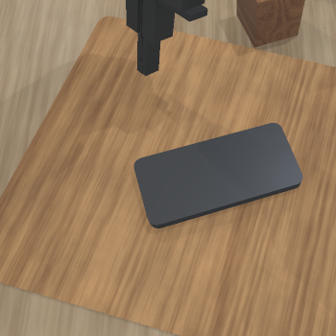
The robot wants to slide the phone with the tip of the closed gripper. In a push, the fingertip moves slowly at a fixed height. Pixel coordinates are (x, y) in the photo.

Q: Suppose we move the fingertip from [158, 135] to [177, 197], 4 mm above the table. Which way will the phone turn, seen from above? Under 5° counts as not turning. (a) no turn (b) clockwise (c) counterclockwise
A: c

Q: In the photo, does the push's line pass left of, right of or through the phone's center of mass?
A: Left of it

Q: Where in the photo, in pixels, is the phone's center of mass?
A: [218, 173]

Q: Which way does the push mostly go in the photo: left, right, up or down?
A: down
